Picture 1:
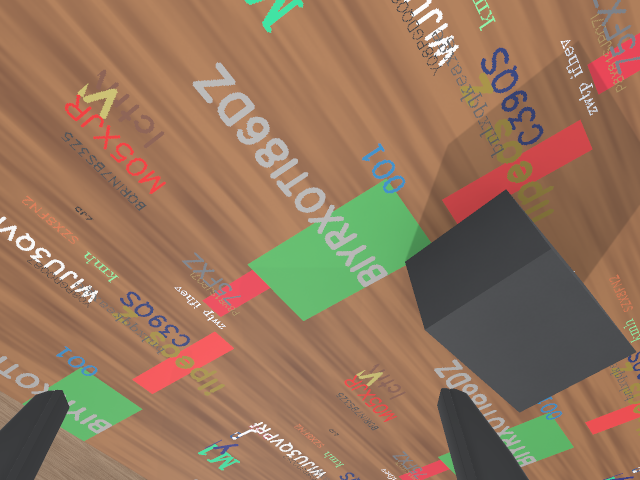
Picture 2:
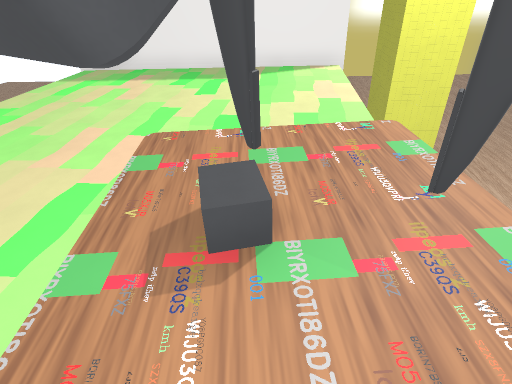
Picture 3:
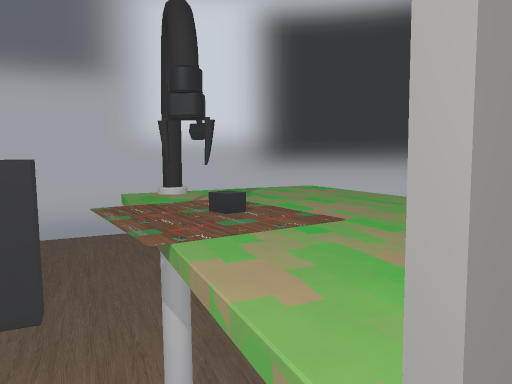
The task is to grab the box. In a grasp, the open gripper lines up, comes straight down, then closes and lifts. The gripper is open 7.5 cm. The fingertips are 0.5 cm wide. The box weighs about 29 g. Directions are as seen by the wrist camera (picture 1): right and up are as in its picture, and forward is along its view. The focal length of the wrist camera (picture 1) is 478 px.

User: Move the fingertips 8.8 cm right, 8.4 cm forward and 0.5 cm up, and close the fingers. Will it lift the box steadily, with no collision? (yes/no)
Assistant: yes
